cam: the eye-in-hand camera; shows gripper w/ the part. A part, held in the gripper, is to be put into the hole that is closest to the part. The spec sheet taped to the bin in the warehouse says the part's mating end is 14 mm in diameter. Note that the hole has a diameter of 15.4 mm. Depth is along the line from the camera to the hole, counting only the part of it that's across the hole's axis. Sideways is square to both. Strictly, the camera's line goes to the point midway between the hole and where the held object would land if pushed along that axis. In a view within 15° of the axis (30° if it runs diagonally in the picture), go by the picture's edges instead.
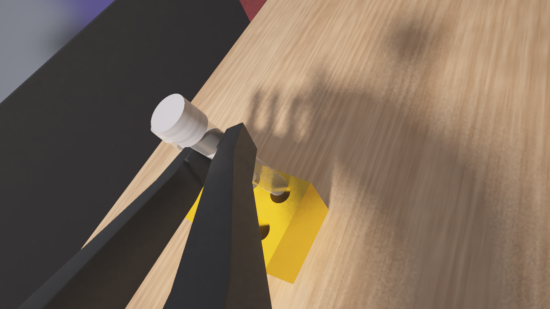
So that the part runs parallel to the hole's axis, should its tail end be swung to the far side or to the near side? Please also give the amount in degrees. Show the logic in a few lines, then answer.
Tip at (278, 186)
50 mm back along its center line: (240, 160)
If it were straight, that would be at (244, 147)
The difference has a component of 6.5 px to the near side
At about 1.24 px/mm, that's 6.5 / 1.24 = 5.2 mm
Its tail end leans asin(5.2 / 50) = 6° that way, so its tip points to the far side
=> Far side, 6 degrees
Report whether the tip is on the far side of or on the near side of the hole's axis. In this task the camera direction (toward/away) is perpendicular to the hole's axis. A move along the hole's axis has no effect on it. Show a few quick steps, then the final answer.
Tip at (278, 186), hole at (280, 193)
Gap along the axis ≈ 1.2 mm
Pushed straight in, it lands at (279, 186)
Its miss has a component of 5.0 px to the far side
Scale that way ≈ 1.16 px/mm
Offset = 5.0 / 1.16 = 4.3 mm
=> Far side
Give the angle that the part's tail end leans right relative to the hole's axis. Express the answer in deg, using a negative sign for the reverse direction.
-8
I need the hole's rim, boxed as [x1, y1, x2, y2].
[270, 183, 290, 203]
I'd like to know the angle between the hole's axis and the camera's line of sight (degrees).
34 degrees
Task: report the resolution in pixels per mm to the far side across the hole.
1.2
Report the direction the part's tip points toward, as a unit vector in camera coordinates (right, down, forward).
[0.43, 0.38, 0.82]
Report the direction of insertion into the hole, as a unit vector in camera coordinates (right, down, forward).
[0.40, 0.53, 0.75]
